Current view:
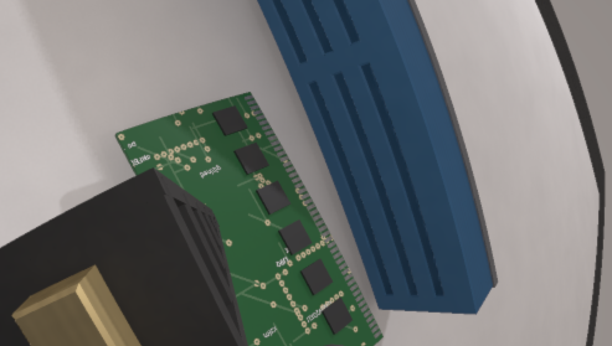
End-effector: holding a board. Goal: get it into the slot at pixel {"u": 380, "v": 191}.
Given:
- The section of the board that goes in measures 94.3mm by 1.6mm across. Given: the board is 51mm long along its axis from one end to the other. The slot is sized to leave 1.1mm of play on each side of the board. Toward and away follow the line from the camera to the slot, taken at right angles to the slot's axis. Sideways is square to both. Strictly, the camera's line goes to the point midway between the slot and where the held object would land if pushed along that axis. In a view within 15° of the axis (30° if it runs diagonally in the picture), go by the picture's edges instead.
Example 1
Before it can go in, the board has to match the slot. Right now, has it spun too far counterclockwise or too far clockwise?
counterclockwise
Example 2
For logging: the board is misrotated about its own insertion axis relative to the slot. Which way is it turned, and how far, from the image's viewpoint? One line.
counterclockwise 16 degrees
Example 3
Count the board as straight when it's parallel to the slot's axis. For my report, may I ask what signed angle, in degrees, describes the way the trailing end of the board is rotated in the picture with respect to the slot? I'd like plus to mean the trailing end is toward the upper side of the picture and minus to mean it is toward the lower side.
+6°
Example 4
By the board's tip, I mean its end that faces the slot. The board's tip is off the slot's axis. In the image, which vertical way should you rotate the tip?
Up
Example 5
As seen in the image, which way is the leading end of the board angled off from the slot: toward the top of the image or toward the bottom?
bottom
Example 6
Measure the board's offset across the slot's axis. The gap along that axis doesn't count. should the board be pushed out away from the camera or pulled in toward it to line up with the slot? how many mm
pushed out away from the camera, 3.7 mm
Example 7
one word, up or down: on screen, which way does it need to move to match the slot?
down
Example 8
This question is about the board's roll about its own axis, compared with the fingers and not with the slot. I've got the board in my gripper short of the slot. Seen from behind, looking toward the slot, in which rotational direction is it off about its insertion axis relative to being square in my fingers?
Counter-clockwise
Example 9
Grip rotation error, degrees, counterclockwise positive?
+16°
